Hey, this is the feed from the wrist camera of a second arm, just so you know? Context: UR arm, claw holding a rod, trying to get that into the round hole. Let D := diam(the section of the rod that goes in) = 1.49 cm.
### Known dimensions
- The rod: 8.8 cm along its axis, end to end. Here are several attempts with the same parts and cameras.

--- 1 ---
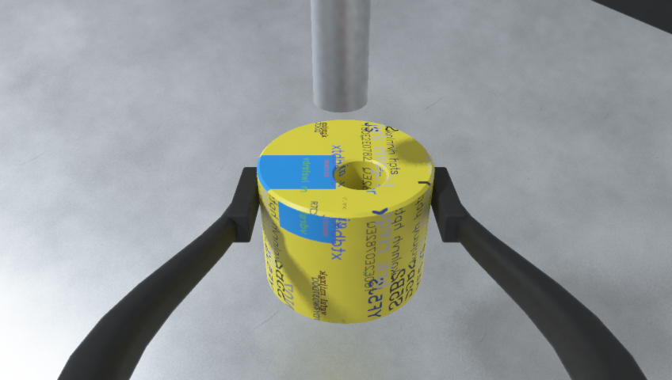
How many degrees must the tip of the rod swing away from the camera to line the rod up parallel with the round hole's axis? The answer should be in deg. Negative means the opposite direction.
0
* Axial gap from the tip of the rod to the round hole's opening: 22.2 mm

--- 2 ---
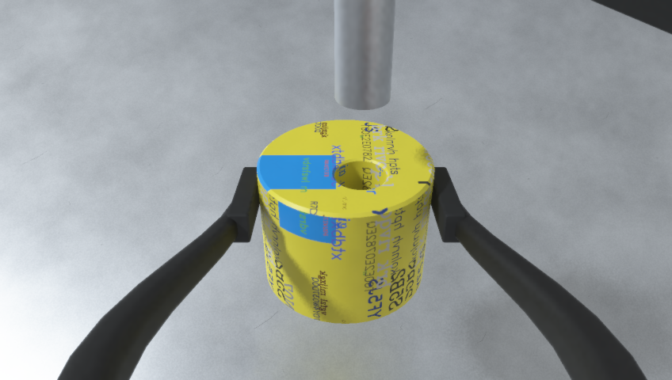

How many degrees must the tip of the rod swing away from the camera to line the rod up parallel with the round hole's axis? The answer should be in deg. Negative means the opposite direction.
0
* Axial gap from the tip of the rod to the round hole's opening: 24.5 mm

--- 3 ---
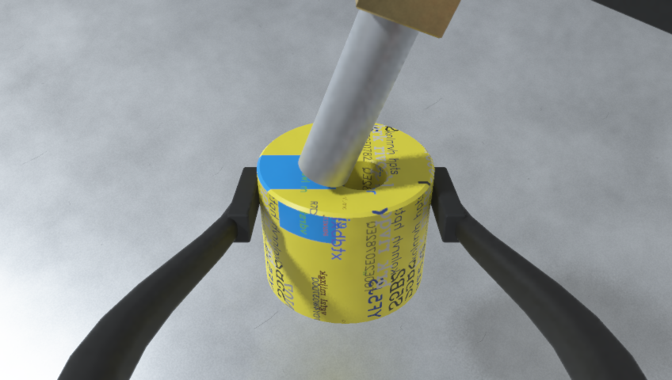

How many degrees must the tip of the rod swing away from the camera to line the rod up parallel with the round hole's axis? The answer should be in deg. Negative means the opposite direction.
-3
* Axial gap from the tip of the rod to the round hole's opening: 4.9 mm

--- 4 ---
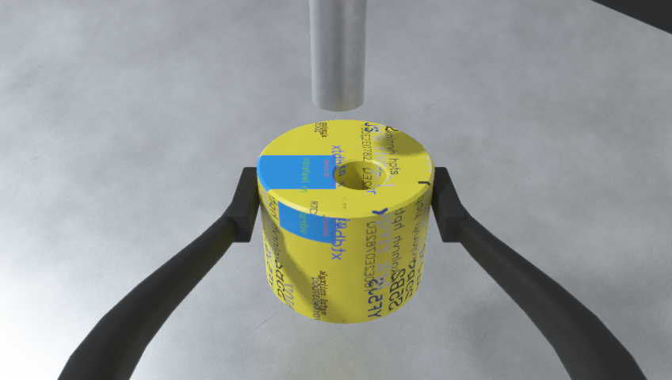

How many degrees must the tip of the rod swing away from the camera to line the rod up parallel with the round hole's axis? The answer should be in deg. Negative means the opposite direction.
0
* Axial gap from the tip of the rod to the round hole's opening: 19.3 mm

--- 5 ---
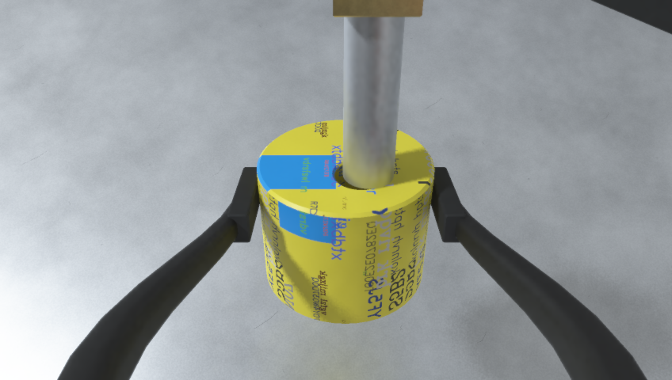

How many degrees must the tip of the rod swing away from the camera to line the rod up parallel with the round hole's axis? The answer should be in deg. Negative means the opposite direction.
0
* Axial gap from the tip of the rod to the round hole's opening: 0.1 mm

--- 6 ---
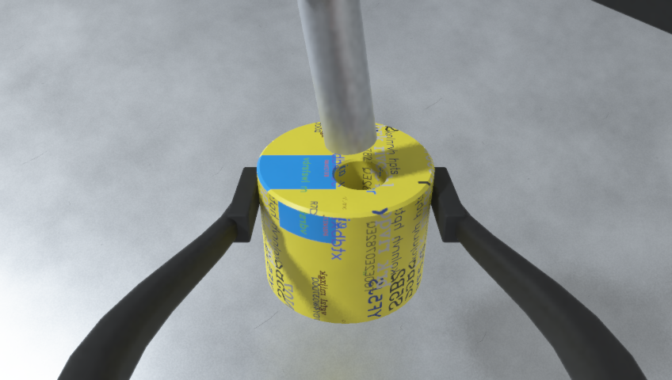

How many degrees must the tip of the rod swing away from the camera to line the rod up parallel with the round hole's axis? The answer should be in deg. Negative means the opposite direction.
-3
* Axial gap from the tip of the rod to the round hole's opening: 10.9 mm

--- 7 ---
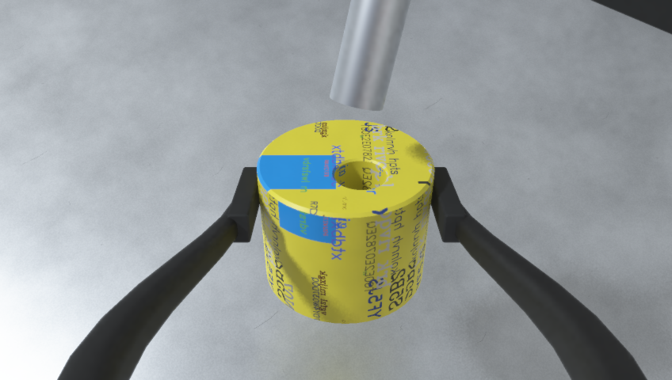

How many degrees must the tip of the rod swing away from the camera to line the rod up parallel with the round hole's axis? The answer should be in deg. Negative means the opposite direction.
17
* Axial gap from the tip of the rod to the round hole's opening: 22.4 mm

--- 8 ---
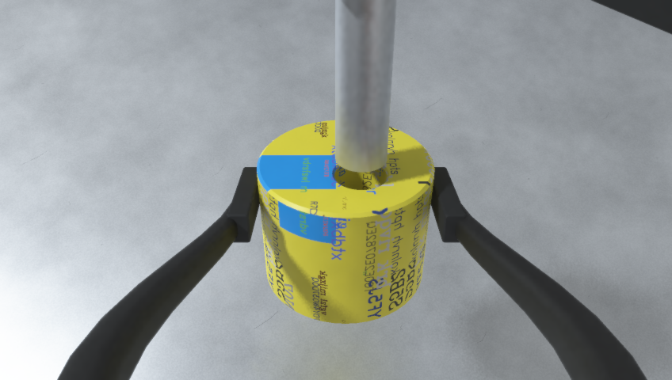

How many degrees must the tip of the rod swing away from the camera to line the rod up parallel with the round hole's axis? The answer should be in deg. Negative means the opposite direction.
0
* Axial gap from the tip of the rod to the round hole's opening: 5.4 mm
